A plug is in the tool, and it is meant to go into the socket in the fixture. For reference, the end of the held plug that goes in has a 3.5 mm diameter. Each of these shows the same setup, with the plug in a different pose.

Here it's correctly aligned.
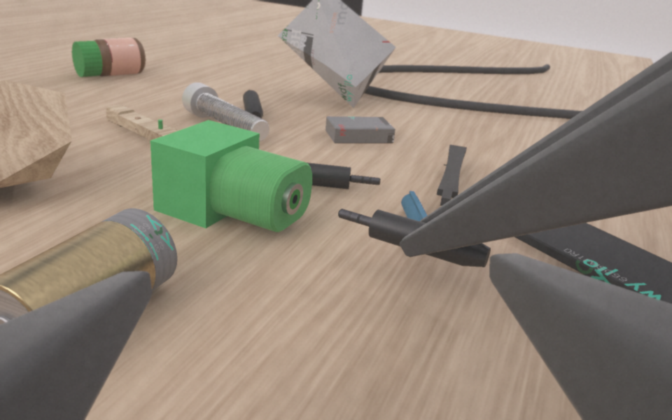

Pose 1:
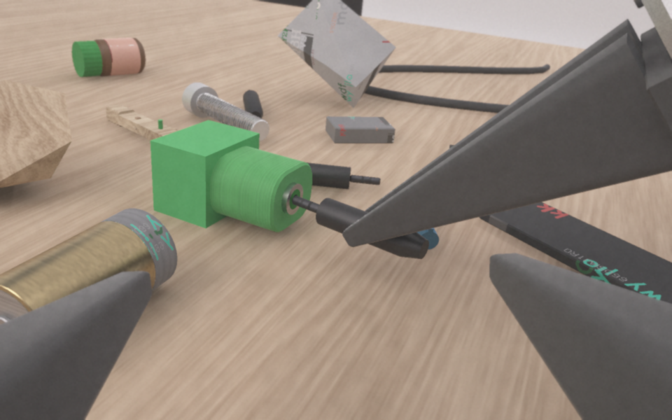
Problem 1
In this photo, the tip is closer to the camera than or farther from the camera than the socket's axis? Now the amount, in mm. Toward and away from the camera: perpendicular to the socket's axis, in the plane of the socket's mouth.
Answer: closer, 1.2 mm
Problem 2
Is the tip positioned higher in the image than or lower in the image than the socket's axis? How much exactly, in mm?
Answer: lower, 0.2 mm

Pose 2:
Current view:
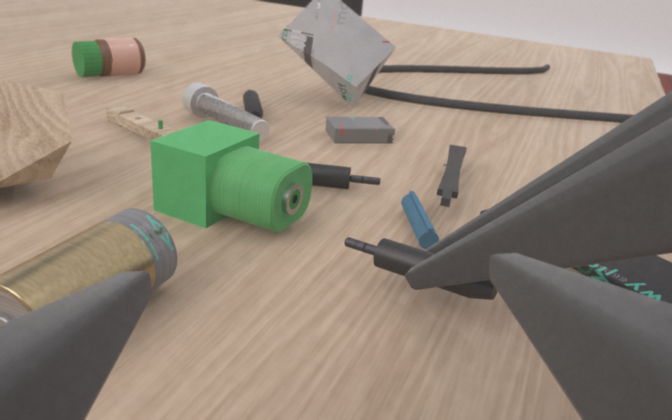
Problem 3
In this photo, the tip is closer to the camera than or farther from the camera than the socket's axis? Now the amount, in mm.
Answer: closer, 2.6 mm
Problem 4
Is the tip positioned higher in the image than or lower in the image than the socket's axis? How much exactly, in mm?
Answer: lower, 9.0 mm

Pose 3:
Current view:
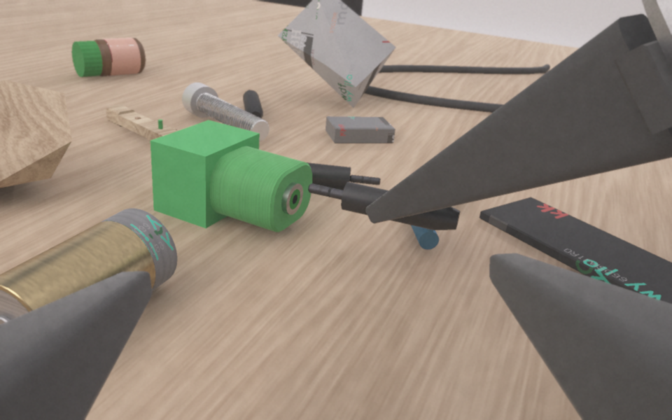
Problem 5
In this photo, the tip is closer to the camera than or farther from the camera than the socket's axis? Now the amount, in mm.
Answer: closer, 3.1 mm
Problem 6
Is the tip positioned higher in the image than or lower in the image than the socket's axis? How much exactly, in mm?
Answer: higher, 5.6 mm

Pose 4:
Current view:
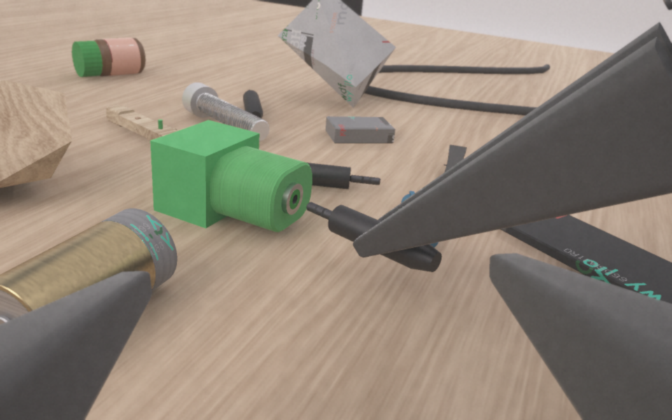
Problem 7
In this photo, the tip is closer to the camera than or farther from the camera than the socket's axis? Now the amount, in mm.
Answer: closer, 3.5 mm
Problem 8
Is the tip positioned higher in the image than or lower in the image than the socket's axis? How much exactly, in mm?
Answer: lower, 0.8 mm

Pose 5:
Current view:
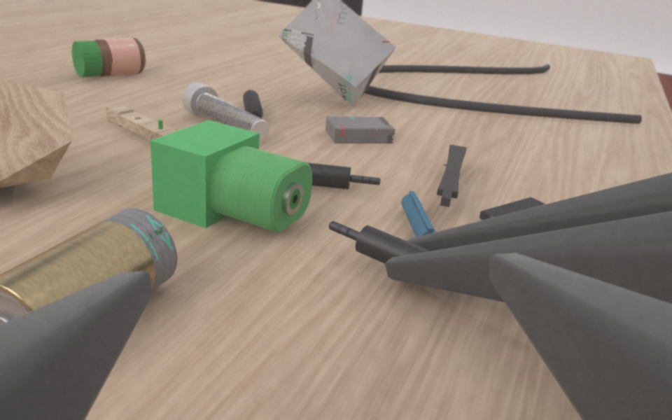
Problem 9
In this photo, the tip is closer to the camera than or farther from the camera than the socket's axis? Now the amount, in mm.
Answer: farther, 2.0 mm
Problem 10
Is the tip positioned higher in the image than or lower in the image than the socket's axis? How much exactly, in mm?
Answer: lower, 5.1 mm

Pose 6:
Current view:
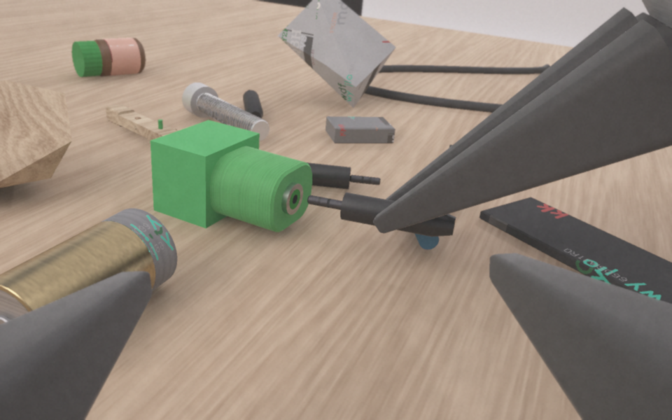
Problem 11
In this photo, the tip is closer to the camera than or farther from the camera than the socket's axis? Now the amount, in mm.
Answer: farther, 2.5 mm
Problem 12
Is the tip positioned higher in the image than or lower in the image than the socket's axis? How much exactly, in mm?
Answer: higher, 1.5 mm

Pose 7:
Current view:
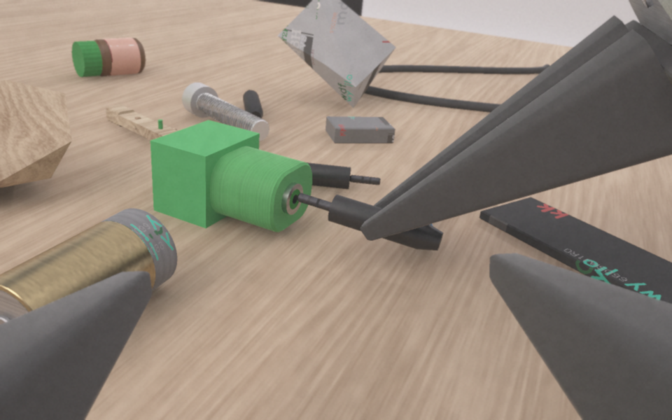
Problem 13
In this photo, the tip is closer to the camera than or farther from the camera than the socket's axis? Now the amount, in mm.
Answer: closer, 0.7 mm
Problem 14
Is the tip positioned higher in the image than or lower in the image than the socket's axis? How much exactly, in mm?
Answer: higher, 1.3 mm
